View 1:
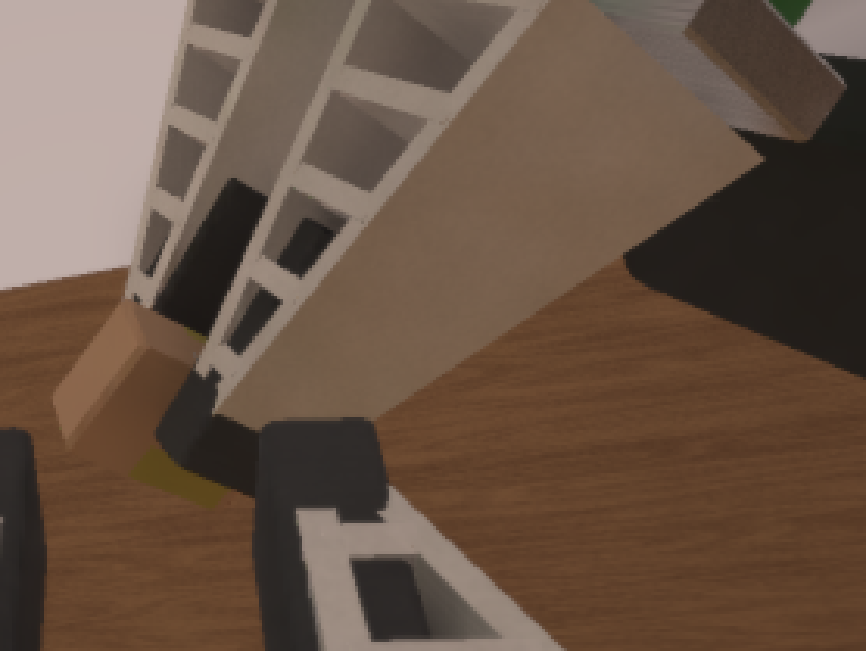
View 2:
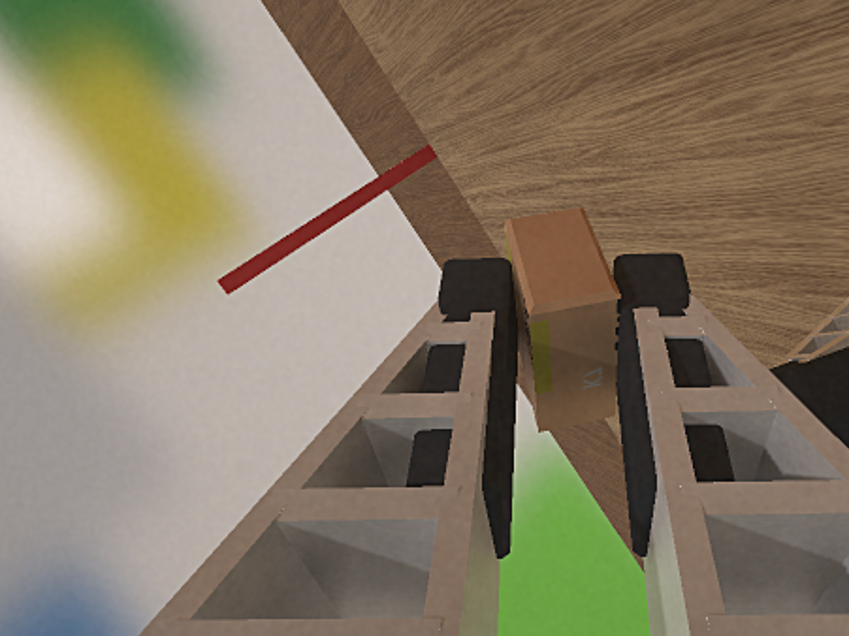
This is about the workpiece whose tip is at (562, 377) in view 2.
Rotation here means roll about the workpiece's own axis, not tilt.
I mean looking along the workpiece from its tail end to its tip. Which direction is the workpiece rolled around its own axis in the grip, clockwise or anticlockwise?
Anticlockwise
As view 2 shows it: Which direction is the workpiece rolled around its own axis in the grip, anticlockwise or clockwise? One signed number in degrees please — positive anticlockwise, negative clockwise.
12
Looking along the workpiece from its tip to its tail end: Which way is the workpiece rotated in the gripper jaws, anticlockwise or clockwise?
Clockwise
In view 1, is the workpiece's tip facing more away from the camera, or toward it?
Toward
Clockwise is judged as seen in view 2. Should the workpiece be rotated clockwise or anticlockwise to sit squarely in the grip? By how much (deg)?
12° clockwise
